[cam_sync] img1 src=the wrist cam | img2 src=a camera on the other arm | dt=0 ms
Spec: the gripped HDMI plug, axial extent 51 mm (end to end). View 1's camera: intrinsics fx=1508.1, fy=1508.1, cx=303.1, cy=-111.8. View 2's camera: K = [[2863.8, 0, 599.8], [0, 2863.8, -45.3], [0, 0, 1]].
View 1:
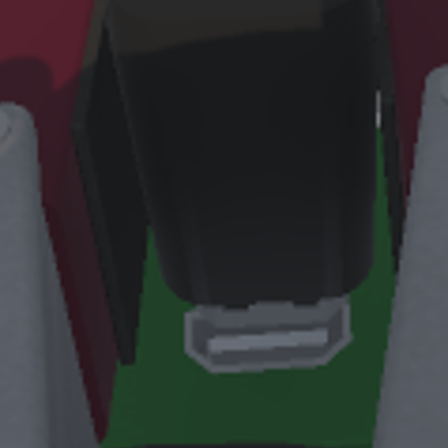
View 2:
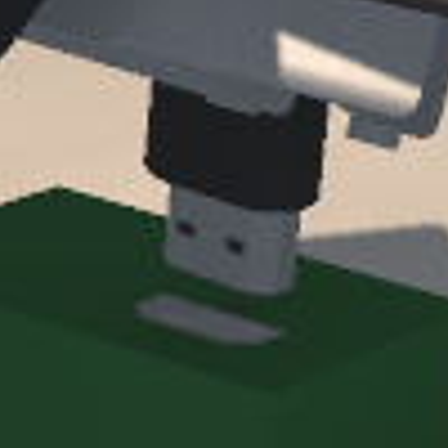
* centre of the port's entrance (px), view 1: x=267, y=337
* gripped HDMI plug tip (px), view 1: x=272, y=303
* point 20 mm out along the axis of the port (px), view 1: x=243, y=244
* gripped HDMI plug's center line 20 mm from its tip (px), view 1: x=260, y=194
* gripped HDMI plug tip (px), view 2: x=221, y=274
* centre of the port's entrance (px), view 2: x=203, y=321
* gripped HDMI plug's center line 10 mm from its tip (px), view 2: x=231, y=176
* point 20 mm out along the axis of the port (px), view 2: x=209, y=122
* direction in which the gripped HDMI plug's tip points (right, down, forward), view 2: [-0.12, 0.97, 0.22]
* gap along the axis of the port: 5 mm
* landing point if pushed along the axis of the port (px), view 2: x=220, y=320
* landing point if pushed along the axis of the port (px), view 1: x=276, y=323
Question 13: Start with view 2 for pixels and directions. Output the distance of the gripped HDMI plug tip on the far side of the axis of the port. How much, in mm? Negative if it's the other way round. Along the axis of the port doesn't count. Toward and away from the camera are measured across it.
0
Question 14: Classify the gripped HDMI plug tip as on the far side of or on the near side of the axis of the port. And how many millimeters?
0 mm
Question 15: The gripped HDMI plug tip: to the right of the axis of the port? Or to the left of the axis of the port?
right
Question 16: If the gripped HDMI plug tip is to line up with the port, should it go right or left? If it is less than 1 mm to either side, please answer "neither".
left
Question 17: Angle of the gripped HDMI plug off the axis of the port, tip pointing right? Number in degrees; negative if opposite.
-3.8
